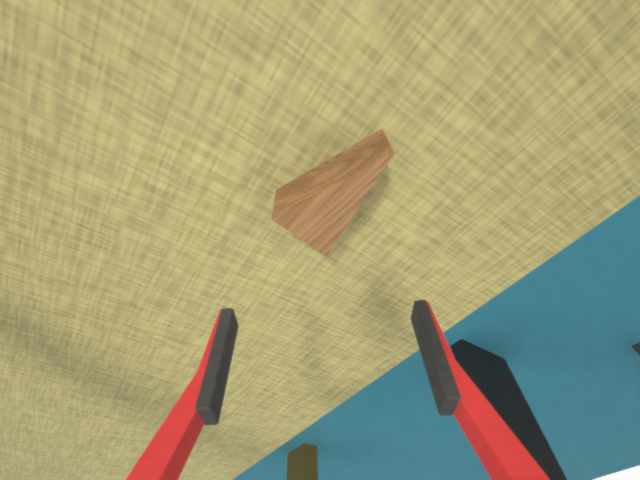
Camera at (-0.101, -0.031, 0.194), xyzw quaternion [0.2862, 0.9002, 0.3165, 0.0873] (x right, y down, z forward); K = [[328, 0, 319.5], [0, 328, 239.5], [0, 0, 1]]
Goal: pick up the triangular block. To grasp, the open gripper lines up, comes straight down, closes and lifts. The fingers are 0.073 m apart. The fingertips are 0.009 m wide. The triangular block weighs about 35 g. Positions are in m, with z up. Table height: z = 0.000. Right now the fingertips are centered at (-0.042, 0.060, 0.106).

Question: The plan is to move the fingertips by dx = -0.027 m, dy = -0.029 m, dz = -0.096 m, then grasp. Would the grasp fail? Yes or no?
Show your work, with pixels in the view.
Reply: Open fingertips: (264, 137) and (392, 132)
Their height above the table: 0.009 m
Way in: clear.
The fingers overlap it by 0.026 m from their tips.
Width at the pads: 0.010 m
Once gripped, the pads press on it about 15° from head-on.
Weight: about 35 g
Center of mass: (326, 197), 0.047 m horizontally from the middle of where it's gripped
The pads can hold that.
Answer: No

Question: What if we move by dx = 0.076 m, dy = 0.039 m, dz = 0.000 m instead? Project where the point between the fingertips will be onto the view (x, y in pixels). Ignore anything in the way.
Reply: (251, 401)

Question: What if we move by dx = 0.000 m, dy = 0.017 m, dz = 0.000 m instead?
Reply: (345, 333)

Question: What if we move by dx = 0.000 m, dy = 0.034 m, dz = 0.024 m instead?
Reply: (372, 401)

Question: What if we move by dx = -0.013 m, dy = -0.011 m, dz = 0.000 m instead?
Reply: (336, 284)
